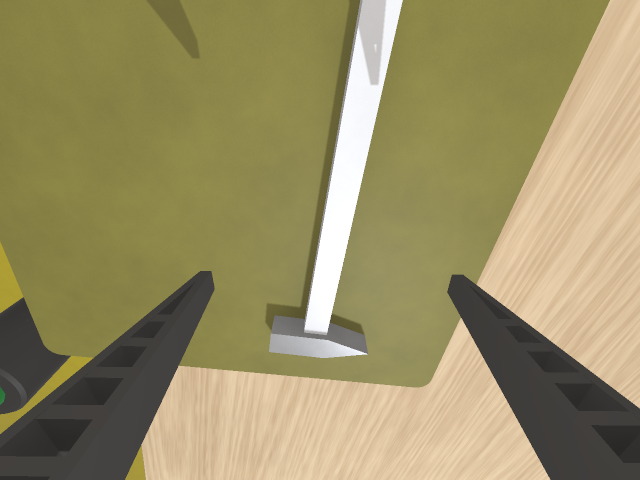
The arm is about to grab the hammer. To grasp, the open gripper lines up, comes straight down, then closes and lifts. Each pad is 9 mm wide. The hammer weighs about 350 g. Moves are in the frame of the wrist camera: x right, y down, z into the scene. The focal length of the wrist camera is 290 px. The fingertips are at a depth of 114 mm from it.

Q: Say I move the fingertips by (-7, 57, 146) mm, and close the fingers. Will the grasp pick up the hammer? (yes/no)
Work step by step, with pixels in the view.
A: Open fingertips: (265, 321) and (368, 322)
Their height above the table: 13 mm
Way in: clear.
The fingers overlap it by 4 mm from their tips.
Width at the pads: 21 mm
Once gripped, the pads press on it about 5° from head-on.
Weight: about 350 g
Center of mass: (314, 320), 3 mm horizontally from the middle of where it's gripped
The pads can hold that.
Answer: yes
